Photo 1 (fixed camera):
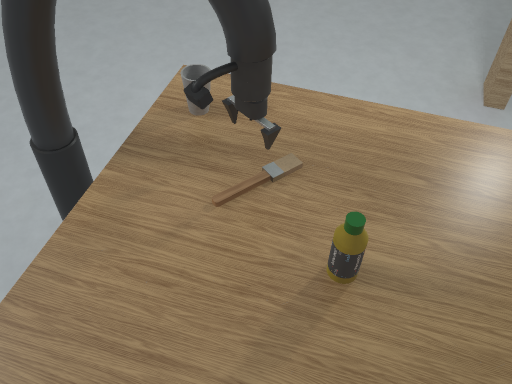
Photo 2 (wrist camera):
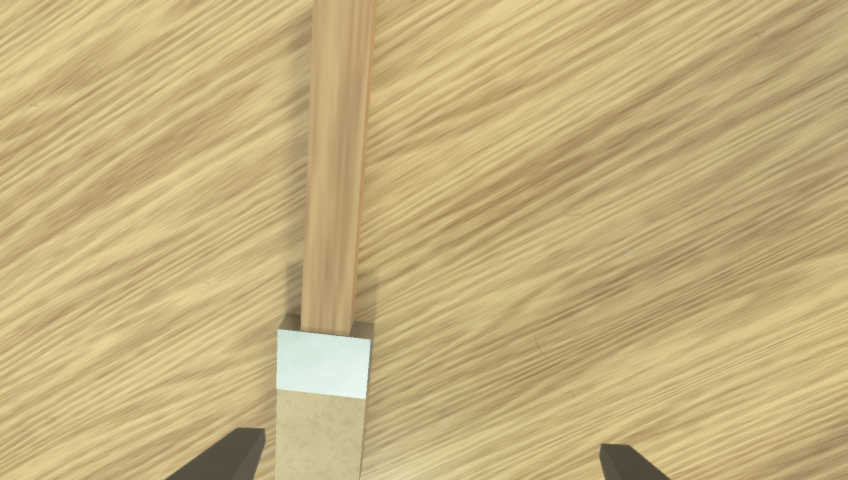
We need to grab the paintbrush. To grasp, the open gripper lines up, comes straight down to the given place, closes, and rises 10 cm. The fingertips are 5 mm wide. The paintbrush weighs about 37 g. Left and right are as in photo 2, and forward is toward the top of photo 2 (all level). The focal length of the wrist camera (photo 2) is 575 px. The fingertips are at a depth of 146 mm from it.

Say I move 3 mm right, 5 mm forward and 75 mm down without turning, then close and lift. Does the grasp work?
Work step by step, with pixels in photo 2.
Open fingertips: [332, 292] and [559, 301]
Their height above the table: 4 mm
Way in: a finger hits the paintbrush at [328, 305].
Answer: No

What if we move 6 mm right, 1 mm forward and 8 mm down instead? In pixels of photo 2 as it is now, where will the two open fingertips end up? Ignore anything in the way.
[296, 414] and [616, 428]

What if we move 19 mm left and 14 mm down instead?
[214, 399] and [518, 412]
